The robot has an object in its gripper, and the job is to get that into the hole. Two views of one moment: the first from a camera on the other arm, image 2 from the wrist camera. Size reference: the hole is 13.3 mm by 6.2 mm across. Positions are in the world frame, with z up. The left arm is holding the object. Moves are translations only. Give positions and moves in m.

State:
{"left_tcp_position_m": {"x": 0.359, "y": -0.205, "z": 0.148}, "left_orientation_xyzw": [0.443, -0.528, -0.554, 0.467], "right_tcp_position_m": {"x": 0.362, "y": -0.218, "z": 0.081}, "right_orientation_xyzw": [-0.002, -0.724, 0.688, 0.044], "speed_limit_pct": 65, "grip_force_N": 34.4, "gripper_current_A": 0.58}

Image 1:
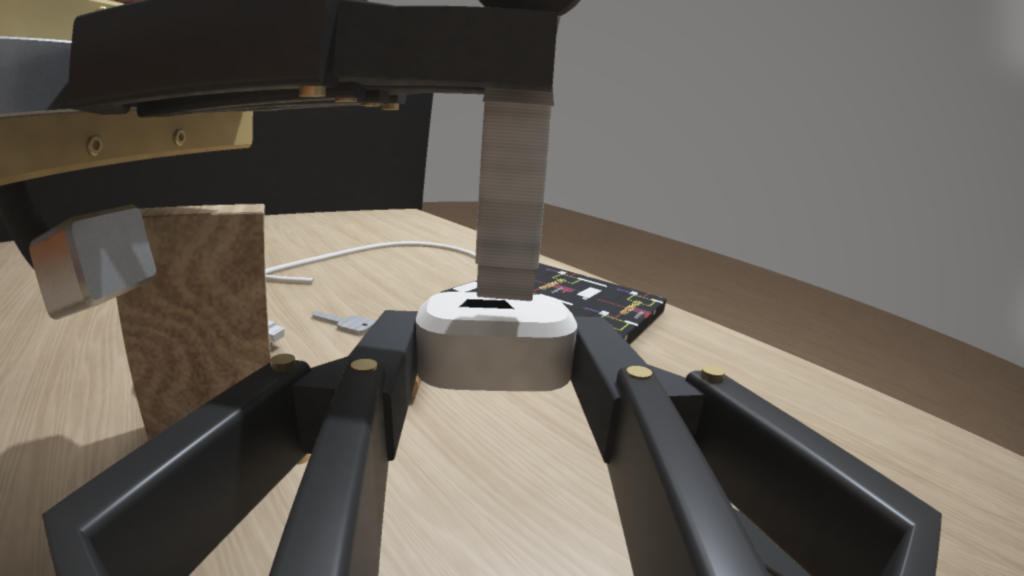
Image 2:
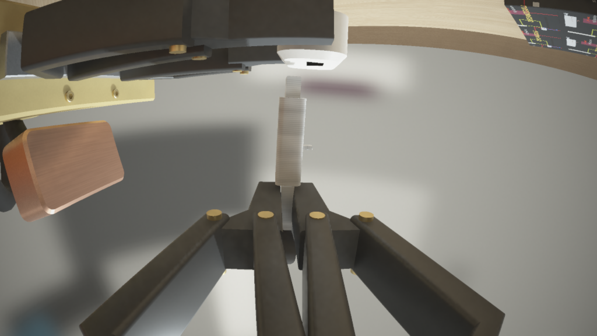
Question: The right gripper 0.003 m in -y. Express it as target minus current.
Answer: {"x": 0.000, "y": -0.003, "z": 0.000}
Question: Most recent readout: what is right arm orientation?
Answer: [-0.002, -0.724, 0.688, 0.044]
